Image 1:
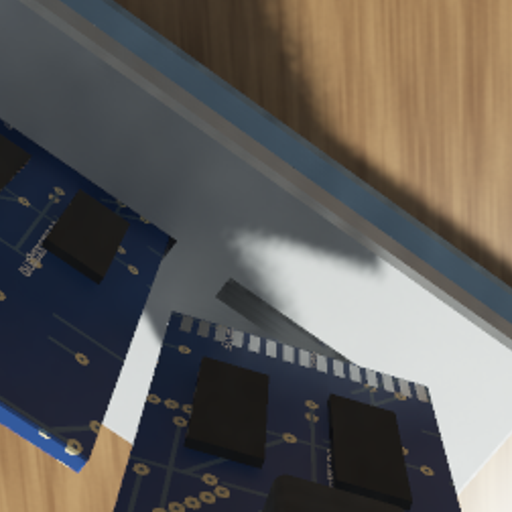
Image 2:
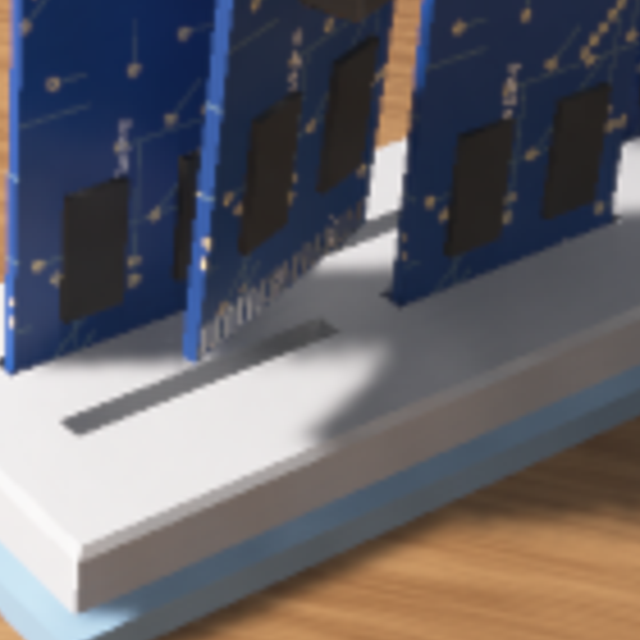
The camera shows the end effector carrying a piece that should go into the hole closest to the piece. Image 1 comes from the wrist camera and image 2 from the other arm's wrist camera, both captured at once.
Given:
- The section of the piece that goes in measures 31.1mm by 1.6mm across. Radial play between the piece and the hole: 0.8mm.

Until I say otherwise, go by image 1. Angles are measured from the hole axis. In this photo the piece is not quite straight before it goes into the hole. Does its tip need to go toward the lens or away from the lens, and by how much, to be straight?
Toward the lens, 2°
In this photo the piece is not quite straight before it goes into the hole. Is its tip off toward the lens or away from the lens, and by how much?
Away from the lens, 2°
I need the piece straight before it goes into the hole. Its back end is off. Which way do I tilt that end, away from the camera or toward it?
Away from the camera.
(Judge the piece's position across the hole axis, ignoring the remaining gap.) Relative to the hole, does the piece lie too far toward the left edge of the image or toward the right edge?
It lies too far toward the left edge.
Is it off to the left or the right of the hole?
left
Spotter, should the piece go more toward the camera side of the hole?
No
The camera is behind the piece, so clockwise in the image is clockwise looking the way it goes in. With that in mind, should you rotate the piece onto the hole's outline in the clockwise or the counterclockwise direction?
Rotate it in the clockwise direction.
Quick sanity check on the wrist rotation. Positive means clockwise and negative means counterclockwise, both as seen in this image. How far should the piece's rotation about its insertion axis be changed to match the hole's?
19°
